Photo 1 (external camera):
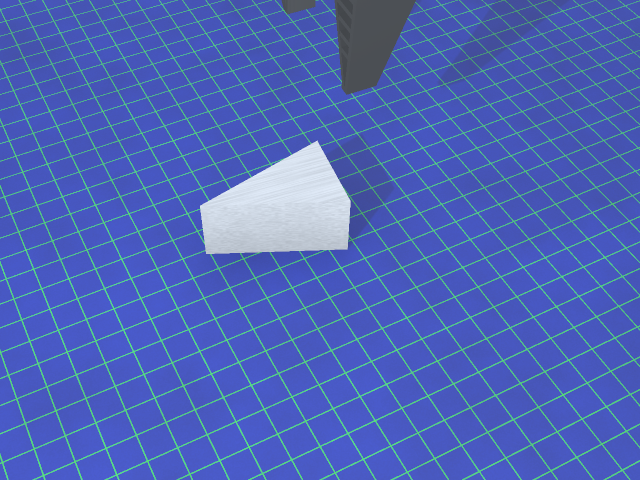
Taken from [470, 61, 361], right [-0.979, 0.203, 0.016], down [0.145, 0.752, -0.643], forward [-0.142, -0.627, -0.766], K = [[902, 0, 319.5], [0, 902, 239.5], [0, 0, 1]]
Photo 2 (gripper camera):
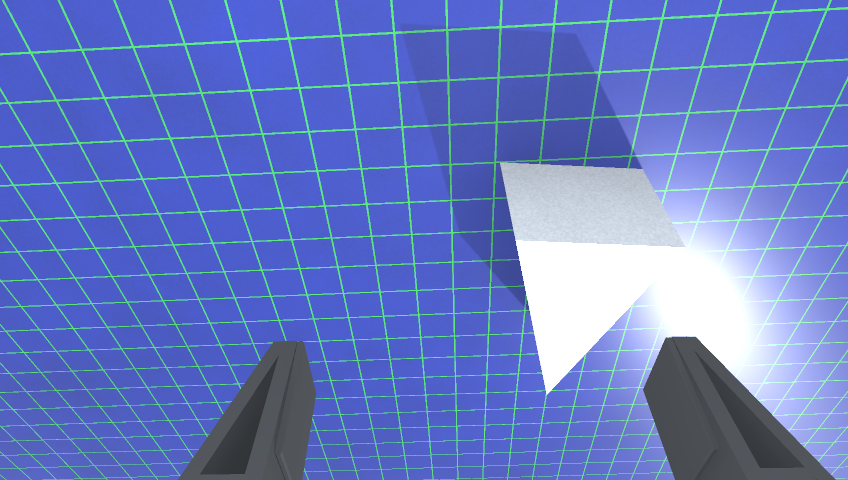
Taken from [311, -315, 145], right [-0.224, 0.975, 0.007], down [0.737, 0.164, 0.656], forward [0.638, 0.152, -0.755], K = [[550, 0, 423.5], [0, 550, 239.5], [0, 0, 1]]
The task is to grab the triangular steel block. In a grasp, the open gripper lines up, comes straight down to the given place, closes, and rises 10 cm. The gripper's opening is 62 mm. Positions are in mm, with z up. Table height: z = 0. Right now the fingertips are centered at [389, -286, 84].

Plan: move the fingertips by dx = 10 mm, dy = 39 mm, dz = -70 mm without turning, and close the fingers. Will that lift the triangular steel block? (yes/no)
yes
